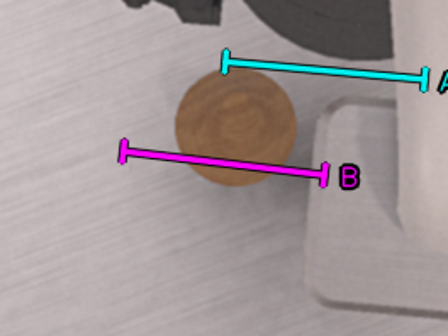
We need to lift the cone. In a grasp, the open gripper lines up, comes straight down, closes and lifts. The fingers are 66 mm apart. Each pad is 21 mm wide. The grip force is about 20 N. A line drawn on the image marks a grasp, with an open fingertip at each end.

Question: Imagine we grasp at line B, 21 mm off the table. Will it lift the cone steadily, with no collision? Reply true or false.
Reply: false
